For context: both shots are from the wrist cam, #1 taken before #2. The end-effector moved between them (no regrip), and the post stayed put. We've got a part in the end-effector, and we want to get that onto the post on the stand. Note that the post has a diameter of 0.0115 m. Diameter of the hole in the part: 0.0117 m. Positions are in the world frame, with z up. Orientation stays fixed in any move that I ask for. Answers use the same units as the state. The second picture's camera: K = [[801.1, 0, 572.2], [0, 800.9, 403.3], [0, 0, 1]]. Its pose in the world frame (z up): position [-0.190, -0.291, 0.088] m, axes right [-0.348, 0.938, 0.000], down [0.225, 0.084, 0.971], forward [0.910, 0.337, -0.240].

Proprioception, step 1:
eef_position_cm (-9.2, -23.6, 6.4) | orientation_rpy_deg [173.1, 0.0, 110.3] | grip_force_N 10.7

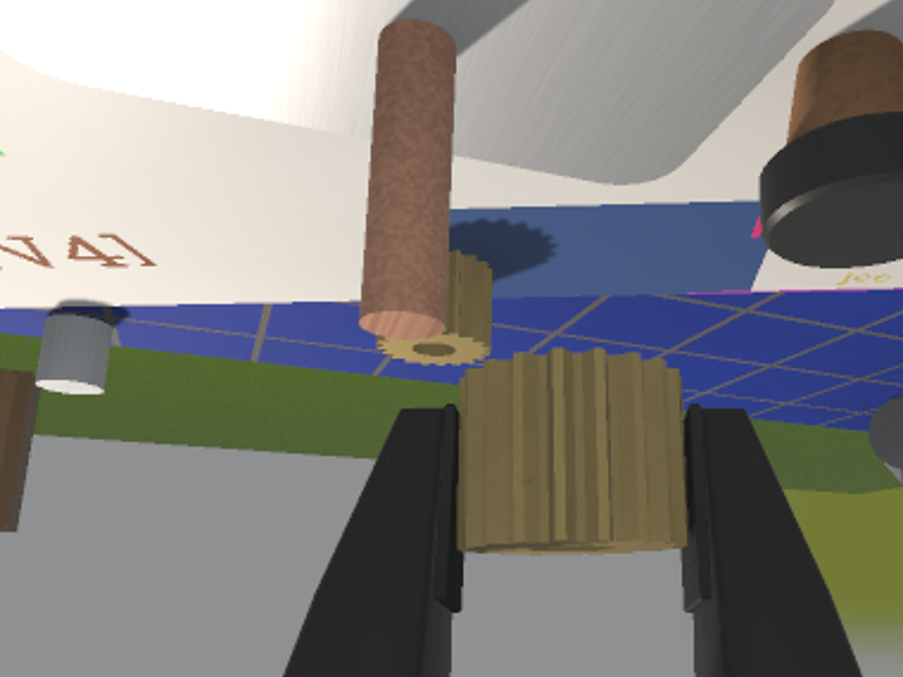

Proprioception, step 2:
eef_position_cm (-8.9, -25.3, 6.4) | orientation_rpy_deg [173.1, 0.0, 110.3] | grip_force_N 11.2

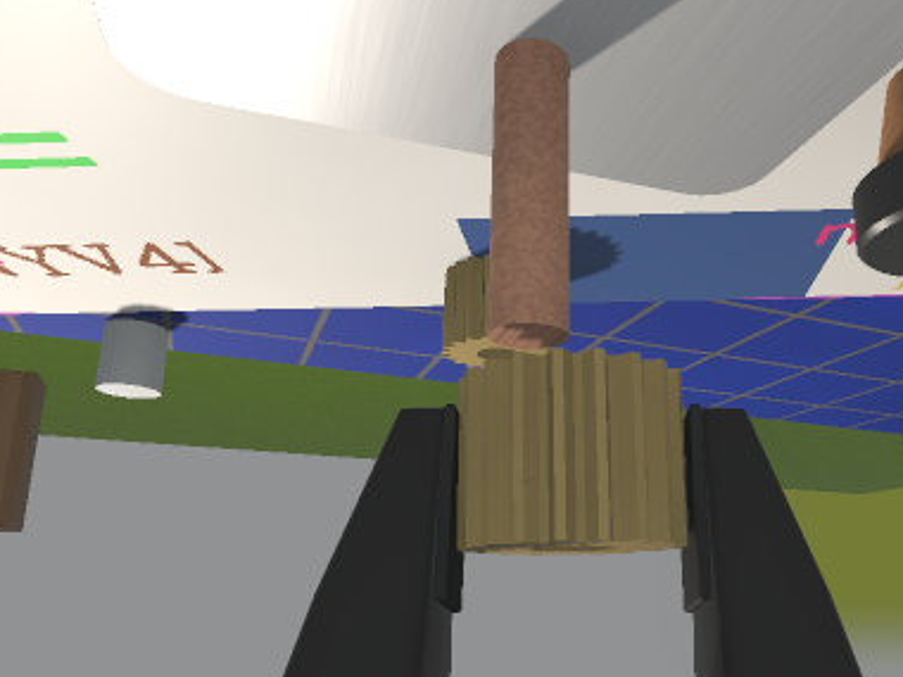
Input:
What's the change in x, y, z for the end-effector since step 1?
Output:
(0.3, -1.7, 0.0)
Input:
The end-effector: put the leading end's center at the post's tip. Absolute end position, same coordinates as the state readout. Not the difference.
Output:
(-8.6, -25.8, 5.7)
